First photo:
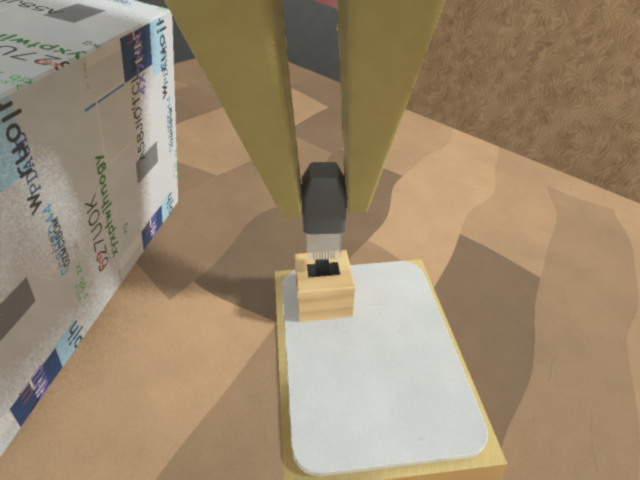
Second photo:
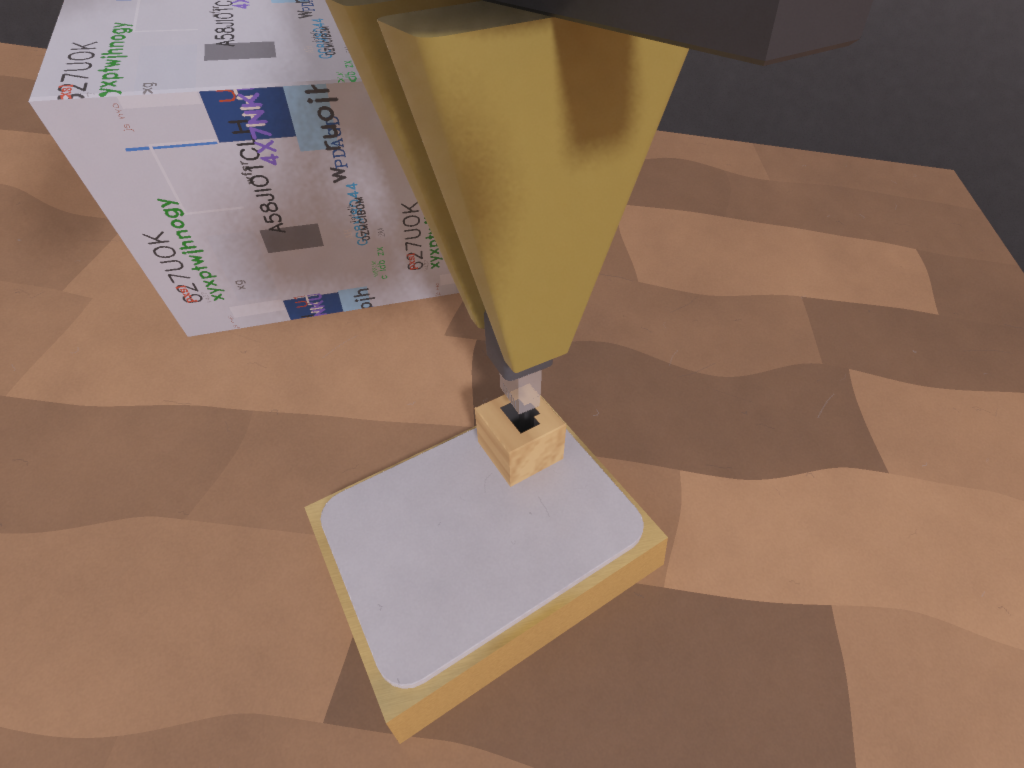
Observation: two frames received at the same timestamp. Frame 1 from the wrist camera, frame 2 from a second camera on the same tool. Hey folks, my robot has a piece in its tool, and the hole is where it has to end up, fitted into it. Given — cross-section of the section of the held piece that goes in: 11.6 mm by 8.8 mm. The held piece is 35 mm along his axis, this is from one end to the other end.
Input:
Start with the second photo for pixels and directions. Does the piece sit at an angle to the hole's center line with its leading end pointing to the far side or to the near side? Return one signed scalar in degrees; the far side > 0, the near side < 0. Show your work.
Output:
If it were straight, the piece would be seen about 42° from end-on
It's seen about 42° from end-on
Its rear end leans 42 - 42 = 0°
Answer: 0
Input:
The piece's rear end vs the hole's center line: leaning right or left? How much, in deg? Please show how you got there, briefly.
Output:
Leading end at (519, 397)
10 mm back along its center line: (519, 372)
If it were straight, that would be at (519, 372)
The difference has a component of 0.0 px left
At about 3.67 px/mm, that's 0.0 / 3.67 = 0.0 mm
Its rear end leans asin(0.0 / 10) = 0° that way
Answer: 0°
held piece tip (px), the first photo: (323, 253)
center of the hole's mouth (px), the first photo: (323, 269)
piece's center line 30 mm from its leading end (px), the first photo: (323, 182)
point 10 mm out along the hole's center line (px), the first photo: (323, 249)
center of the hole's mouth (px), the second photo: (519, 415)
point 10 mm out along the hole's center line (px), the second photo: (519, 392)
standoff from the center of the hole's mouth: 8.2 mm
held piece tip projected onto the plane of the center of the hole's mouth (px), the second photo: (519, 415)
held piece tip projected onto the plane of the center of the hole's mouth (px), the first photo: (323, 269)
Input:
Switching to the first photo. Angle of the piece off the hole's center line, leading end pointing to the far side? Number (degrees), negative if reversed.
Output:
0
